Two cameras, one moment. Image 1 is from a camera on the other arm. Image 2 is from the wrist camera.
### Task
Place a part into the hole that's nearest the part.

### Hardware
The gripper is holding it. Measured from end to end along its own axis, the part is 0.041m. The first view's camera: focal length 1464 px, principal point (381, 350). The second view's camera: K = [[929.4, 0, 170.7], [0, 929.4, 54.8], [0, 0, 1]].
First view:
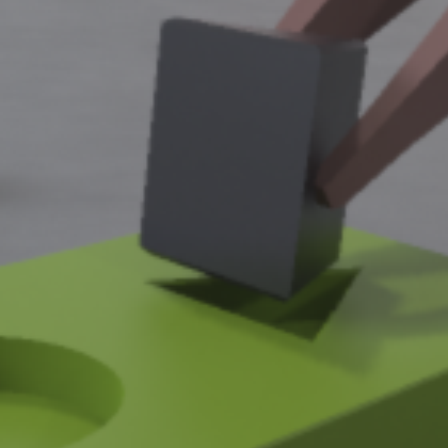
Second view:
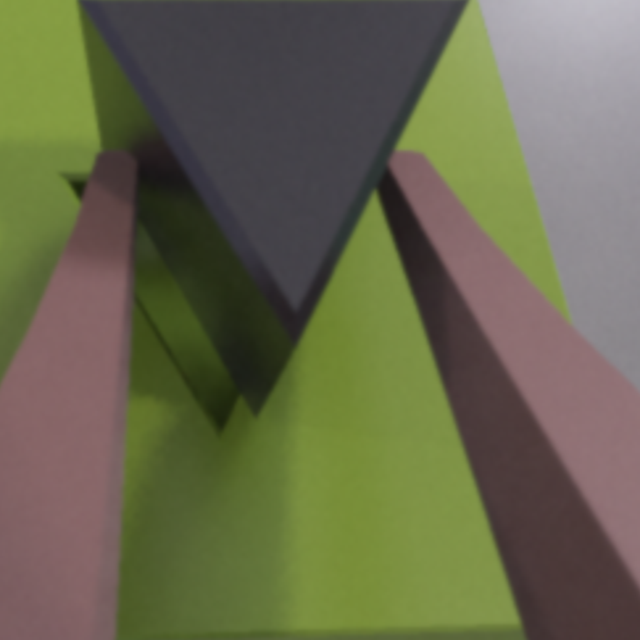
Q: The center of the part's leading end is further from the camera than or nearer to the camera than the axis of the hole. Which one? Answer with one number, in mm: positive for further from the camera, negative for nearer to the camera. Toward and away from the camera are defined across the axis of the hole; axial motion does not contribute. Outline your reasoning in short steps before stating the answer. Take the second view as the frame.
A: The second view: bottom at (247, 239), hole at (212, 250)
The first view: bottom at (255, 274), hole at (273, 295)
Let g be the gap along the axis, d the offset away from the second view's camera, and s the offset to the right in the second view
s ≈ 4.2 mm
In the second view it looks 1.7 mm out along the axis: 0.42 g + 0.9 d - 0.04 s = 1.7
In the first view it looks 3.5 mm out along the axis: 0.95 g - 0.19 d + 0.26 s = 3.5
Solving: g = 2.7 mm, d = 0.8 mm
So: +0.8
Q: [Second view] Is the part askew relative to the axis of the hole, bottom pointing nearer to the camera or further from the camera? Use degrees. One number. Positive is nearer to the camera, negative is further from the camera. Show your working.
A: If it were straight, the part would be seen about 26° from end-on
It's seen about 18° from end-on
Its rear end leans 26 - 18 = 8° nearer to the camera, so its bottom points further from the camera
So: -8
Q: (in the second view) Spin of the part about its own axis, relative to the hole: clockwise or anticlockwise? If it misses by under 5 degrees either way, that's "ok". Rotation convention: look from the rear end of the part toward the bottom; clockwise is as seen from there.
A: ok
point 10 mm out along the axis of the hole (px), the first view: (274, 238)
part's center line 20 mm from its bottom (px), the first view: (269, 158)
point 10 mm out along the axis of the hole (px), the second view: (215, 213)
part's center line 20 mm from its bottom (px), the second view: (261, 180)
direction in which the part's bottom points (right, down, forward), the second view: [0.00, 0.49, 0.87]
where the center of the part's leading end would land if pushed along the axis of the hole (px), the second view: (246, 249)
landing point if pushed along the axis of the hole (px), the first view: (255, 289)
